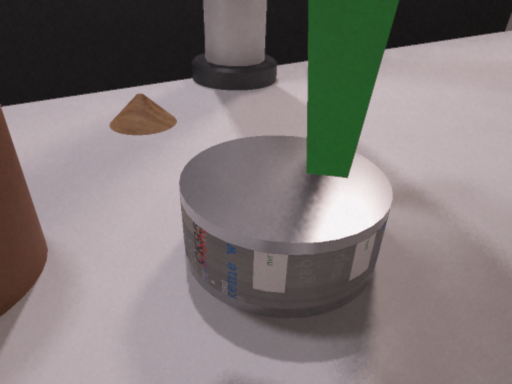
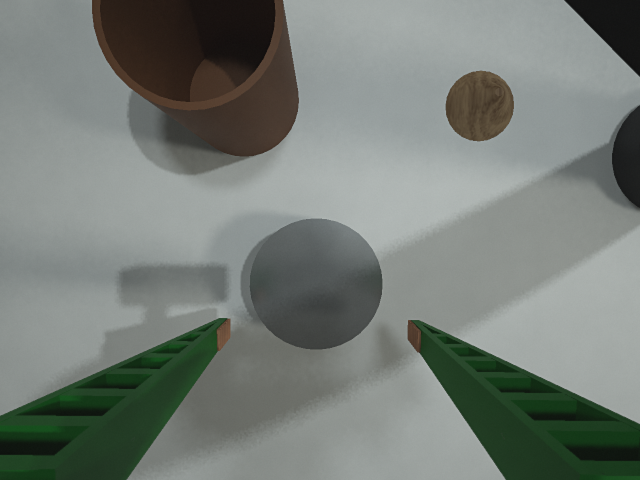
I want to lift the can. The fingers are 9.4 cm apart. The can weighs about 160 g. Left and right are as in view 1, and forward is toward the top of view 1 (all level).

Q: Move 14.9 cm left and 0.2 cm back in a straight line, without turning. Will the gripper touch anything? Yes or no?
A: Yes
